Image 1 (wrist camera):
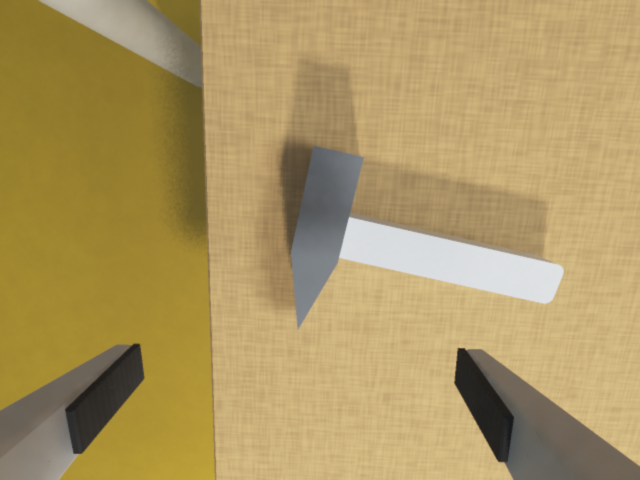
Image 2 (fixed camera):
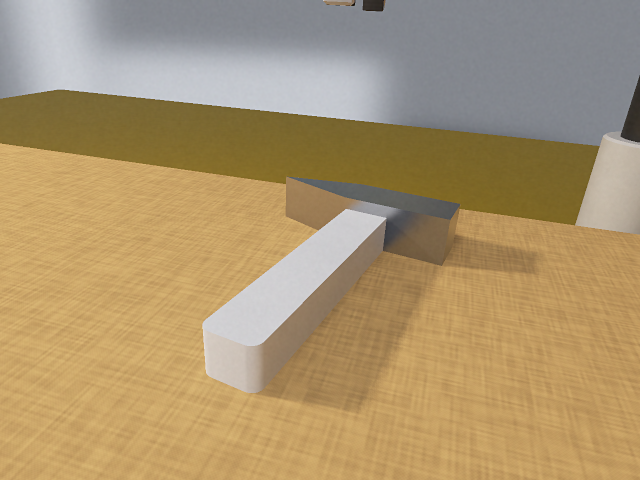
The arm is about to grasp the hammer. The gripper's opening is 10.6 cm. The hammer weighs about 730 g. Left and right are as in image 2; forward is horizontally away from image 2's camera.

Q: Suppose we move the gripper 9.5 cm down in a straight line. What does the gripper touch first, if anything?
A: Nothing
